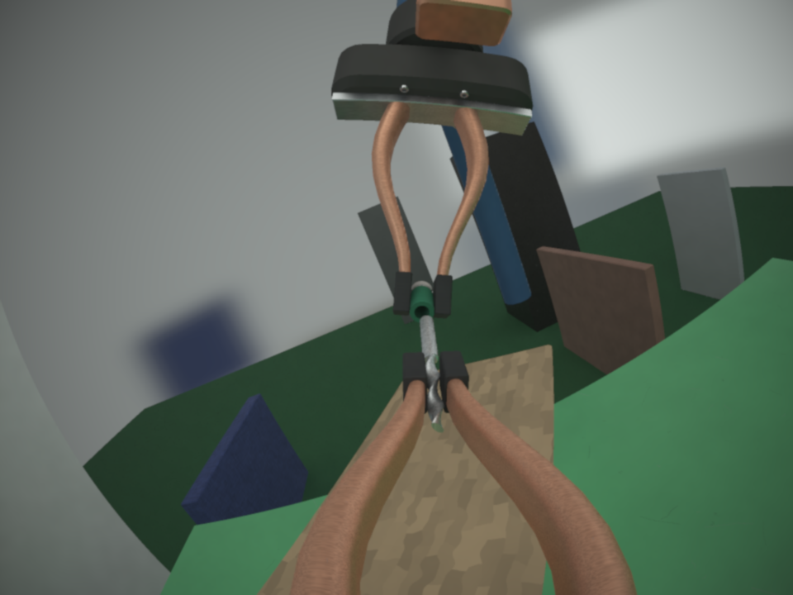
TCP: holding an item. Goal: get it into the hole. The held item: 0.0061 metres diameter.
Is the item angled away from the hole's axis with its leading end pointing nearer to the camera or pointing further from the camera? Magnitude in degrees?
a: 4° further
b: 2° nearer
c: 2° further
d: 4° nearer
b

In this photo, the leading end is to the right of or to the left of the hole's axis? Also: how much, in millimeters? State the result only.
2 mm right

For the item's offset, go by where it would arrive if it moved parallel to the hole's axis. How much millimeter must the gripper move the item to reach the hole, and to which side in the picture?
2 mm to the left

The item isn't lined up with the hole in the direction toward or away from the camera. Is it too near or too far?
Too far

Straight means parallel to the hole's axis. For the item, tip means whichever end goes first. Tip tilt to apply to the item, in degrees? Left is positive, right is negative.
-2°

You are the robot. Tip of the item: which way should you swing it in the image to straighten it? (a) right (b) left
a

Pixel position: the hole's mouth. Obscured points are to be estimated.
(422, 312)

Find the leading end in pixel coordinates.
(426, 320)

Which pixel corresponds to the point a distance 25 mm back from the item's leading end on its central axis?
(430, 354)

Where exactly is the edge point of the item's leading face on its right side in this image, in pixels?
(431, 320)

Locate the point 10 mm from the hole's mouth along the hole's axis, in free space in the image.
(422, 323)

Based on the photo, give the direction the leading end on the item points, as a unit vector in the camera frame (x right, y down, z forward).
[0.02, -0.48, 0.88]

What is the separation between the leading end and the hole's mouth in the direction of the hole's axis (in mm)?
6

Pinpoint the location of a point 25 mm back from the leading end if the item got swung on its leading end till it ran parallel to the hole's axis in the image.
(427, 352)

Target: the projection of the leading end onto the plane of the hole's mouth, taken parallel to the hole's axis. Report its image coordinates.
(426, 314)
